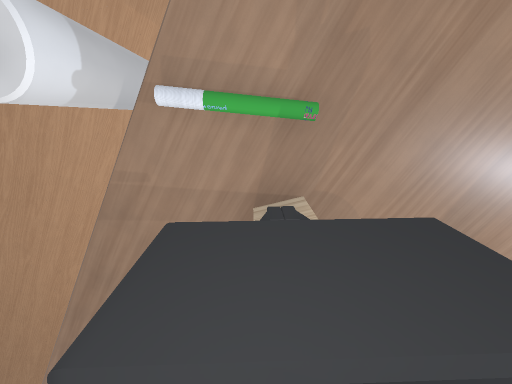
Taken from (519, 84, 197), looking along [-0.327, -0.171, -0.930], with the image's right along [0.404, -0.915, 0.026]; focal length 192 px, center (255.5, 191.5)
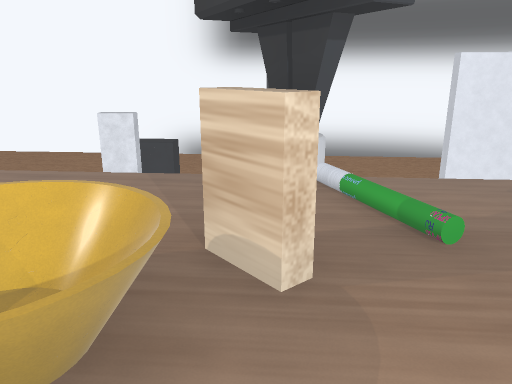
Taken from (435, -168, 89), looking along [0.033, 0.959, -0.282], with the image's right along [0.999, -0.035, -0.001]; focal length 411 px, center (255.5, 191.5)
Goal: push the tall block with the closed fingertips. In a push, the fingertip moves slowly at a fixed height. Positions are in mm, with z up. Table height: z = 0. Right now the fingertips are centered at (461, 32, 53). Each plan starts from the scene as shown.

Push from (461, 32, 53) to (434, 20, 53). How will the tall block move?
It starts to tip over.

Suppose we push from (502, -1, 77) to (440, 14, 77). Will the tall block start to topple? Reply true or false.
true

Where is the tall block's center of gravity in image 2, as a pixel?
(254, 180)
